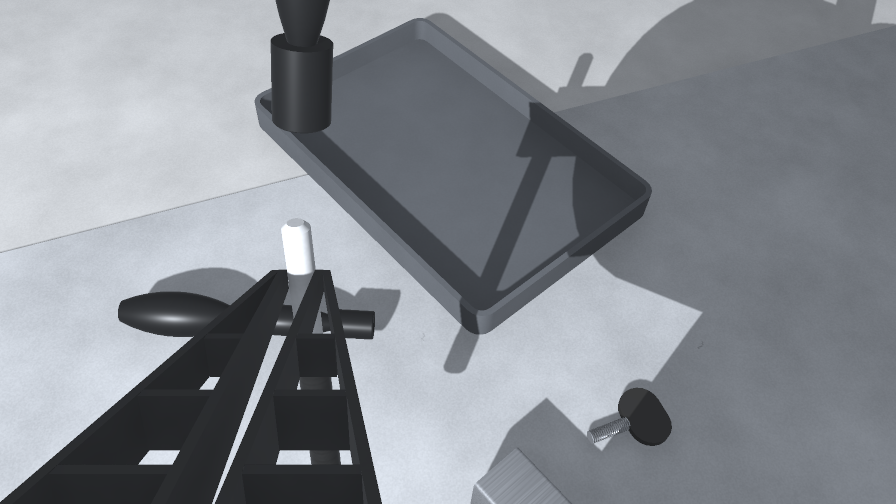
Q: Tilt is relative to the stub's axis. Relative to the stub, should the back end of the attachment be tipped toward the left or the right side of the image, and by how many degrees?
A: Toward the left side, 6.2 degrees
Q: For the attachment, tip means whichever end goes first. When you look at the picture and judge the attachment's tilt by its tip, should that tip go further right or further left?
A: The tip should go further right.
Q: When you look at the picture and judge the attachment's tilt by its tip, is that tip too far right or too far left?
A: The tip is too far left.
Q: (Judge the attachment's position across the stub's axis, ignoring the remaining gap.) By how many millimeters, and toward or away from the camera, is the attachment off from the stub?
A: 1.1 mm toward the camera.
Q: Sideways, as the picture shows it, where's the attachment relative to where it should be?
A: Too far right
